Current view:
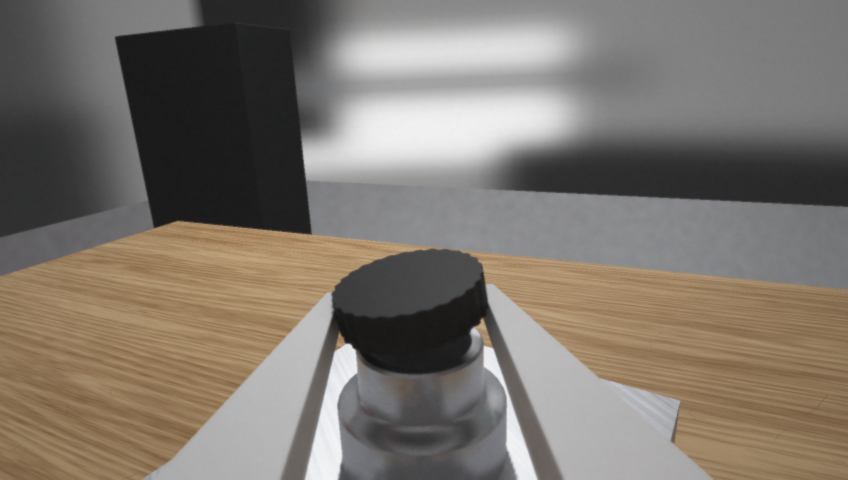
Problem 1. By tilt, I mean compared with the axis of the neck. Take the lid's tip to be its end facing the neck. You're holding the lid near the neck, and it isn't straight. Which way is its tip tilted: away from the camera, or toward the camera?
away

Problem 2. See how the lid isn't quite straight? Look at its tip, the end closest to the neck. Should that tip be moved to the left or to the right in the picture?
Left

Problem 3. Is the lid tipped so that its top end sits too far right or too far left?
left

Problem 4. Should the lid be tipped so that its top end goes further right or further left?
right

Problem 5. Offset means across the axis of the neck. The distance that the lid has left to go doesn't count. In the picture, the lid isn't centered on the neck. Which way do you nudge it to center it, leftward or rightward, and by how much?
Rightward, 1.3 mm

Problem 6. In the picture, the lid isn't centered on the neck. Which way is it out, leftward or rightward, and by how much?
Leftward, 1.3 mm
